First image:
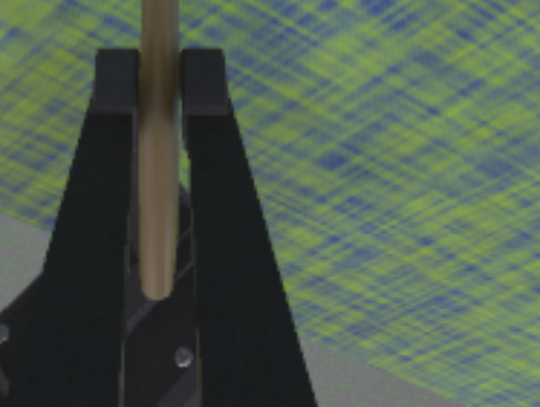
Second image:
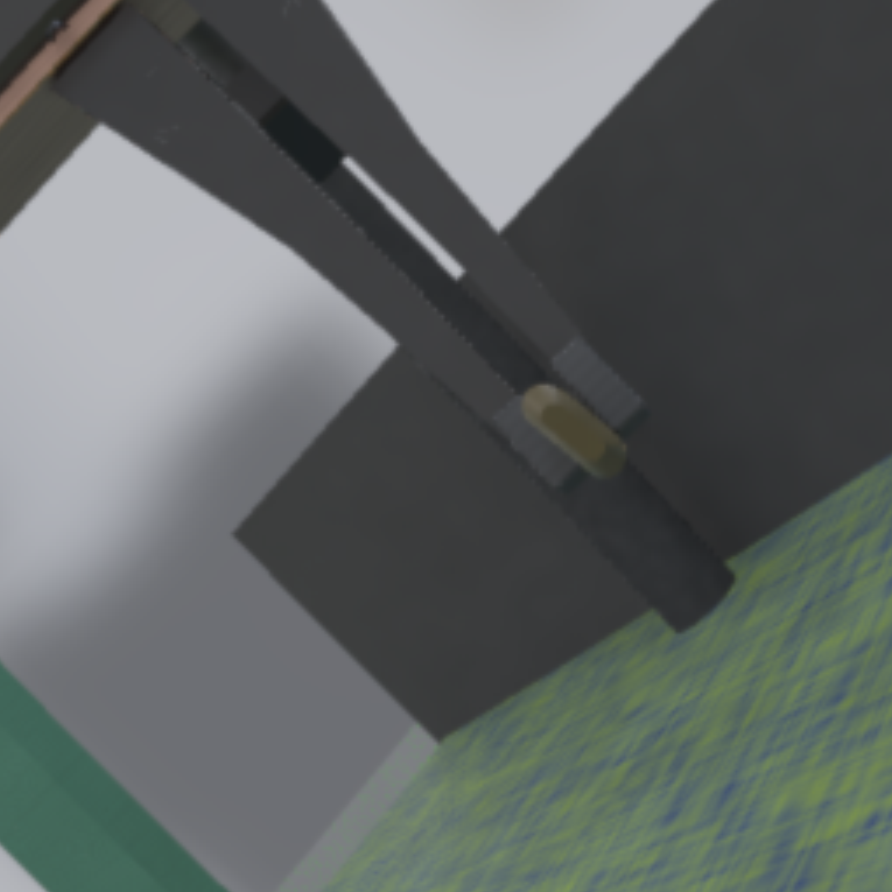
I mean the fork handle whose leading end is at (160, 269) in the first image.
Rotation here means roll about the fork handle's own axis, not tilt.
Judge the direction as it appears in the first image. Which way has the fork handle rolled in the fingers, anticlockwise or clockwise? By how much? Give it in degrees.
7° clockwise
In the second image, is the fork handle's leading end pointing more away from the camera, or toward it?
toward
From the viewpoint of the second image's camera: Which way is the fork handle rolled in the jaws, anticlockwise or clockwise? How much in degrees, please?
7° anticlockwise
